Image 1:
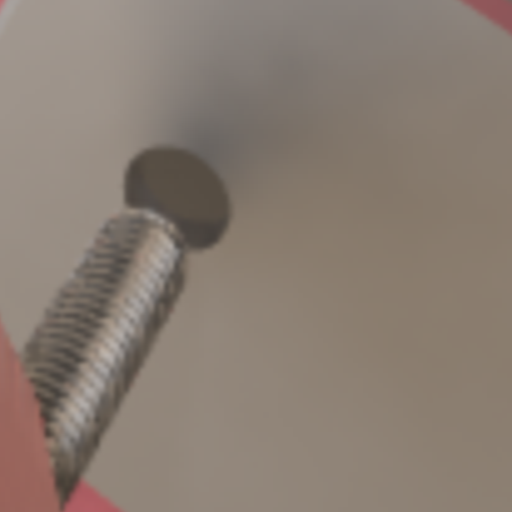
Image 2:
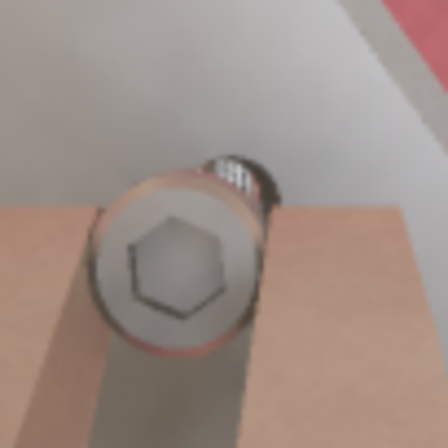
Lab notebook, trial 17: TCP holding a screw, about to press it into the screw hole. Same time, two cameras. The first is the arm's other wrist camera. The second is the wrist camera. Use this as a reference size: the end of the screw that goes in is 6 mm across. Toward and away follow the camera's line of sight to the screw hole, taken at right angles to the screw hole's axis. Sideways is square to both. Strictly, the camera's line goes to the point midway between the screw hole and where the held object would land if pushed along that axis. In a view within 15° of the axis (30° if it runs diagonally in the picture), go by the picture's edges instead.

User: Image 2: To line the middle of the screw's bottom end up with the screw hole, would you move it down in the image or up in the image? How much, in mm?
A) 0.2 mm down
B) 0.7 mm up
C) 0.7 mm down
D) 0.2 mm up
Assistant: C
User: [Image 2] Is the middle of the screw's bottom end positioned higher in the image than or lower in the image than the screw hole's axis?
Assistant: higher
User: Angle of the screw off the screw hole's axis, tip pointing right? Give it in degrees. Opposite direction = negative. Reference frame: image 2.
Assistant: -1
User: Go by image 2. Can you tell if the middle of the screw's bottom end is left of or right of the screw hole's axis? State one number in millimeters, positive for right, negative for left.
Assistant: -0.4
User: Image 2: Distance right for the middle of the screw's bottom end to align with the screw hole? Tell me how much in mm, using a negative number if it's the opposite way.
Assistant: 0.4
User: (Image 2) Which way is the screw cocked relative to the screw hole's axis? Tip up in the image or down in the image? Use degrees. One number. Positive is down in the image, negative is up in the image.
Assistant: 0
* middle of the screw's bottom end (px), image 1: [145, 251]
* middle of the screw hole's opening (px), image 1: [176, 199]
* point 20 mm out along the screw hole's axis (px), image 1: [58, 409]
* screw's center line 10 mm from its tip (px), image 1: [84, 353]
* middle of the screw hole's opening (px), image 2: [232, 205]
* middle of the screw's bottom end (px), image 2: [219, 203]
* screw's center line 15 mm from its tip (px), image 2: [201, 231]
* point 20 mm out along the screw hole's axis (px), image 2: [204, 243]
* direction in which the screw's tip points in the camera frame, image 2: [-0.03, -0.04, 1.00]
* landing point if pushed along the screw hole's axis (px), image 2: [225, 196]
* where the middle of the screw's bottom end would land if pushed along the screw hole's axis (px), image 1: [169, 208]
